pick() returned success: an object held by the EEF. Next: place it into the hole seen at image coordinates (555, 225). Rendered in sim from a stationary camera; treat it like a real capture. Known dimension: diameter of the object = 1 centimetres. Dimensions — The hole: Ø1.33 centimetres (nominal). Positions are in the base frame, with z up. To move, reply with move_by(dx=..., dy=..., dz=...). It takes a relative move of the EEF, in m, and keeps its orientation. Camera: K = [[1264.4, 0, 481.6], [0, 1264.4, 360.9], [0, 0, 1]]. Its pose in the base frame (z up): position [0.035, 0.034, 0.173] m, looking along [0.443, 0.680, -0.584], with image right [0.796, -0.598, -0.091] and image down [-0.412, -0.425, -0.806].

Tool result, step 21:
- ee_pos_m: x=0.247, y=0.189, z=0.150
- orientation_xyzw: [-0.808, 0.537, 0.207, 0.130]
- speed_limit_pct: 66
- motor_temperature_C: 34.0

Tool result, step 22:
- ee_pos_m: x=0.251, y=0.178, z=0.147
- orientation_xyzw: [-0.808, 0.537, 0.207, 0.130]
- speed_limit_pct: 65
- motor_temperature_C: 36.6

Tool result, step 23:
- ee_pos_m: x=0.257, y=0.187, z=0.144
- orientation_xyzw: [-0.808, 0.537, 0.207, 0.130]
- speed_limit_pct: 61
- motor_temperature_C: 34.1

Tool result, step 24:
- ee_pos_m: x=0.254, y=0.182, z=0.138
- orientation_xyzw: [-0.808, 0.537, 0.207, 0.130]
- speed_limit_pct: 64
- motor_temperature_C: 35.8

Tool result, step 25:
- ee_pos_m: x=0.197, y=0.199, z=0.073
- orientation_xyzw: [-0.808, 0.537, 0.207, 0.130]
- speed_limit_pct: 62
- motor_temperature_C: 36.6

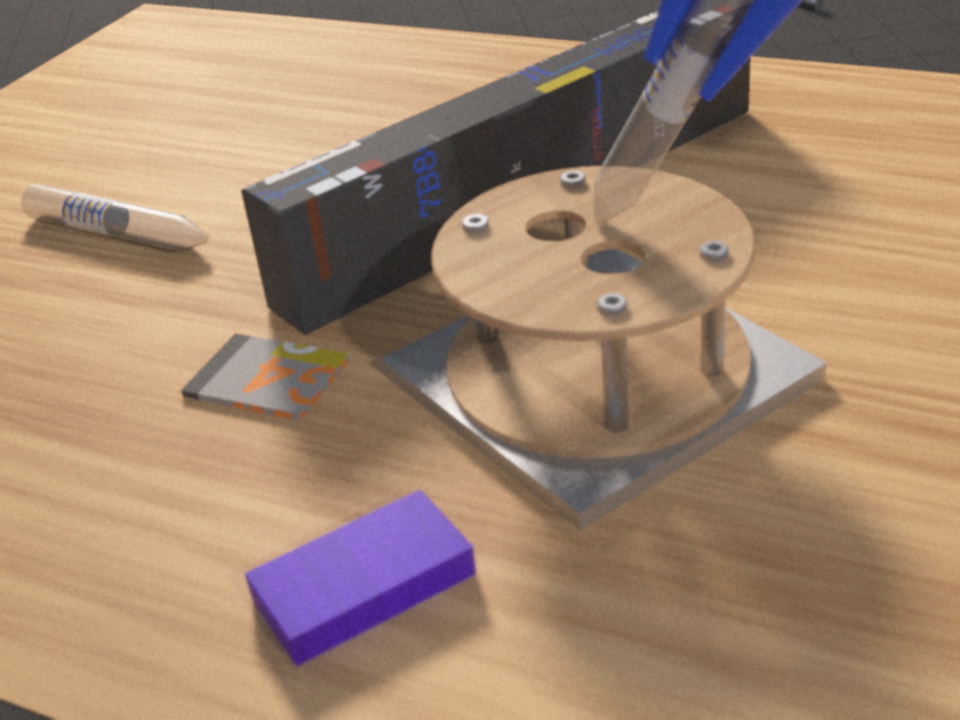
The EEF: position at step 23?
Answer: x=0.257, y=0.187, z=0.144

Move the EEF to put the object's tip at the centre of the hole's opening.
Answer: move_by(dx=-0.007, dy=0.006, dz=-0.001)

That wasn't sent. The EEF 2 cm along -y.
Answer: move_by(dx=0.000, dy=-0.020, dz=0.000)
